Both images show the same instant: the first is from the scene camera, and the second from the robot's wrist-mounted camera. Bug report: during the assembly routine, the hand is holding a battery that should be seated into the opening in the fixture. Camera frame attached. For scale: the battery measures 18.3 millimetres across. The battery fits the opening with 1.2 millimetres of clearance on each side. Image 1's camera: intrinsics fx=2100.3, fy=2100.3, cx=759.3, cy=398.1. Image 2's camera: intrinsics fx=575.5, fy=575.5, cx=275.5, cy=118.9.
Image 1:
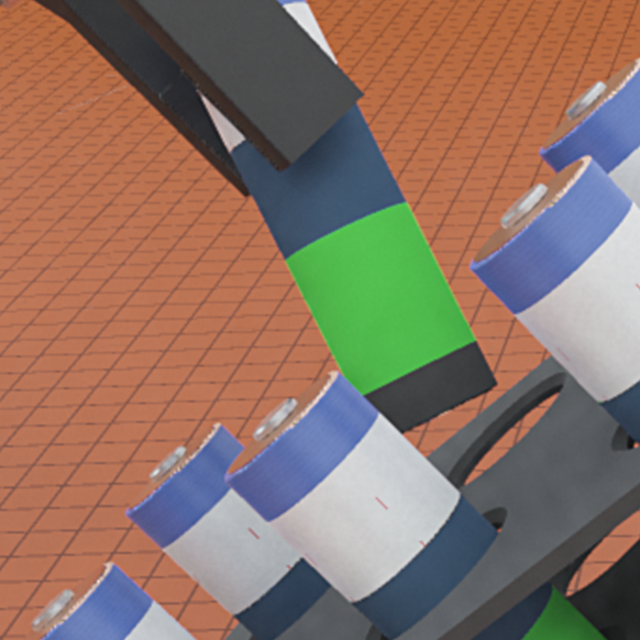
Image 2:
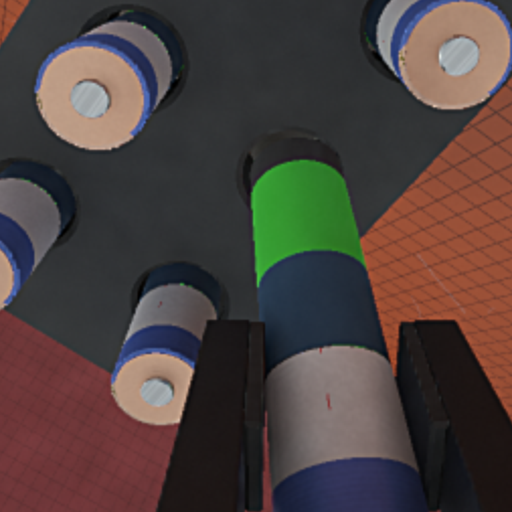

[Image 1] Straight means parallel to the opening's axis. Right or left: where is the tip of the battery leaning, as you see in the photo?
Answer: left

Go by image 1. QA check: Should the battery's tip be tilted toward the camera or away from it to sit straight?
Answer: The tip should be tilted 9° away from the camera.

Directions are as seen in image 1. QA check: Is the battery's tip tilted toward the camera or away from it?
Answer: The tip is tilted 9° toward the camera.

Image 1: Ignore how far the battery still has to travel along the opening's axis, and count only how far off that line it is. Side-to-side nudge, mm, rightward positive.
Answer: 4.8 mm

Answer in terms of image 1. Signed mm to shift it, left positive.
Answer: -4.8 mm

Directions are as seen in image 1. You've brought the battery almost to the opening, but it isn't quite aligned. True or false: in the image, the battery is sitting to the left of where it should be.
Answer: True
